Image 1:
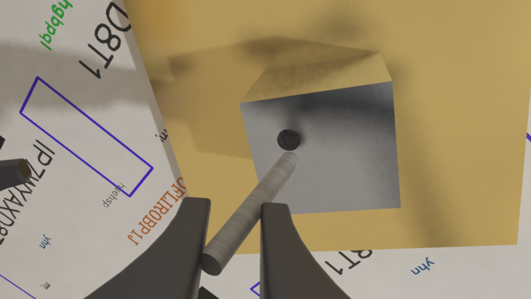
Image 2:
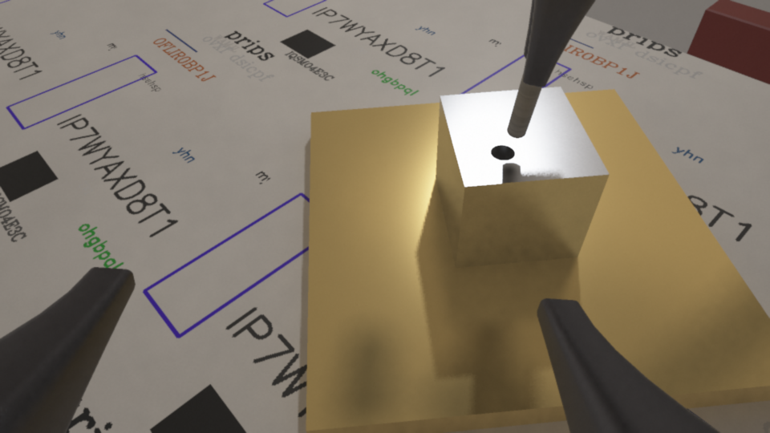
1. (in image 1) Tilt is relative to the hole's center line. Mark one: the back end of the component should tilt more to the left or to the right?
right

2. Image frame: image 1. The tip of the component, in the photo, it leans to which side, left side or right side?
right

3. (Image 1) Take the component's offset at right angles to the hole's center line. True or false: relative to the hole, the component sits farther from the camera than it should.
True

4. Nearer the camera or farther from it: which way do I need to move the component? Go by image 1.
Nearer the camera.

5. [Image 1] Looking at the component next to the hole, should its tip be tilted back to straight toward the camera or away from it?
Its tip should be tilted back away from the camera.

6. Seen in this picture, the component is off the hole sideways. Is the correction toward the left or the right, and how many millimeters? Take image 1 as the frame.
Toward the left, 2.3 mm

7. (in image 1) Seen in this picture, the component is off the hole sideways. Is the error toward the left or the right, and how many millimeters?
Toward the right, 2.3 mm
